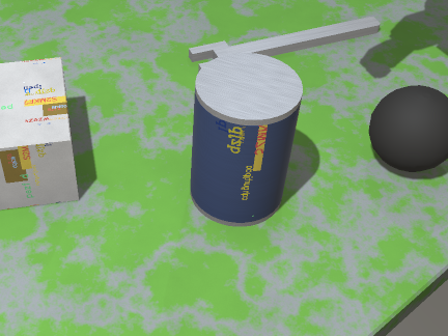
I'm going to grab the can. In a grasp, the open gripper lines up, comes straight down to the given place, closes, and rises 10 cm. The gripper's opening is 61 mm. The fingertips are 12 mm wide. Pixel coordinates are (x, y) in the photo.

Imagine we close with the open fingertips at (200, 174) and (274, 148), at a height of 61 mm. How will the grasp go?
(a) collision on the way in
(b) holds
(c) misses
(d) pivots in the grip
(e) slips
a
